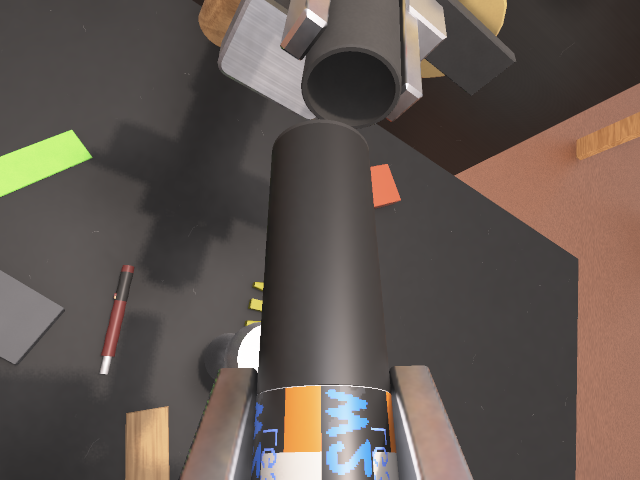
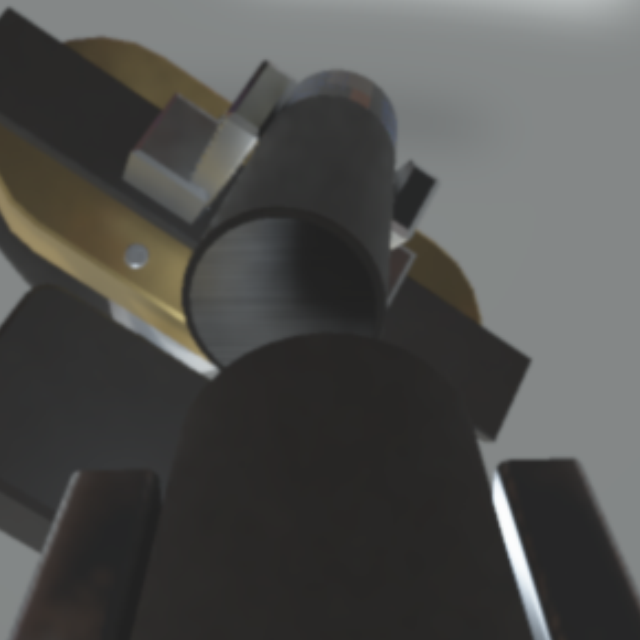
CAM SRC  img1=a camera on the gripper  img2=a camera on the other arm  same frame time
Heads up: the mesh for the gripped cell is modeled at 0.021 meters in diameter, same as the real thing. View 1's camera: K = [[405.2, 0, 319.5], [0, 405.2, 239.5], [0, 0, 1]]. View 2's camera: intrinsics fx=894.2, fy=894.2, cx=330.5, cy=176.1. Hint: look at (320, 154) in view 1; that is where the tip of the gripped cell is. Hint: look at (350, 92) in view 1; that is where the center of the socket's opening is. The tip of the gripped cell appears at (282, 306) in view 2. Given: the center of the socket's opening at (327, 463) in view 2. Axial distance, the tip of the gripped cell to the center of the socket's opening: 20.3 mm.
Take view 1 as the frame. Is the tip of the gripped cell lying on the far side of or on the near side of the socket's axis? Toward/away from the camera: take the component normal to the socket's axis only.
far side
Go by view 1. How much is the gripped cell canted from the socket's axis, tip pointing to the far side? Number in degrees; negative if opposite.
-2.1
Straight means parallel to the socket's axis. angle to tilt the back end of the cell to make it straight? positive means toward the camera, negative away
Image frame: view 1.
+2.1°
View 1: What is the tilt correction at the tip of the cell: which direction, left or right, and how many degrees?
Right, 5.7°
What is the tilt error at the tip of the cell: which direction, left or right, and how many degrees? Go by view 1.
Left, 5.7°
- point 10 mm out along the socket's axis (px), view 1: (348, 120)
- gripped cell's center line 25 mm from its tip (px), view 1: (321, 256)
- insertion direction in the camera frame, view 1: [0.09, -0.85, 0.53]
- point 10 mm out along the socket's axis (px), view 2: (326, 394)
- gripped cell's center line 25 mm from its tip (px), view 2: (309, 218)
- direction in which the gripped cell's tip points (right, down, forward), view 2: [-0.09, 0.31, -0.95]
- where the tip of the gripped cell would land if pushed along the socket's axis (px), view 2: (273, 425)
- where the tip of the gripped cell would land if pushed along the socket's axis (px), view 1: (327, 93)
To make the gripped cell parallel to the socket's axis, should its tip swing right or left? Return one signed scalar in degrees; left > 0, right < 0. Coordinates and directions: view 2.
-6.0
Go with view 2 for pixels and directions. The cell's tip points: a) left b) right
a
